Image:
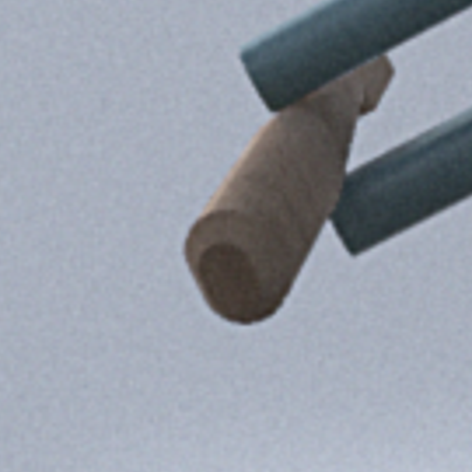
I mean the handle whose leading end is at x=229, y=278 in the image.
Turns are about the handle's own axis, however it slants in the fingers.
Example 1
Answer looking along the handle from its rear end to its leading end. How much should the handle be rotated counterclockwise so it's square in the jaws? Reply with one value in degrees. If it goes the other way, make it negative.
-4
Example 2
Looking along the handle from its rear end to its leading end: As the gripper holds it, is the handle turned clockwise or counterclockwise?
counterclockwise
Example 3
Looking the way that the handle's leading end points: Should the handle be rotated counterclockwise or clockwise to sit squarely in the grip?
clockwise
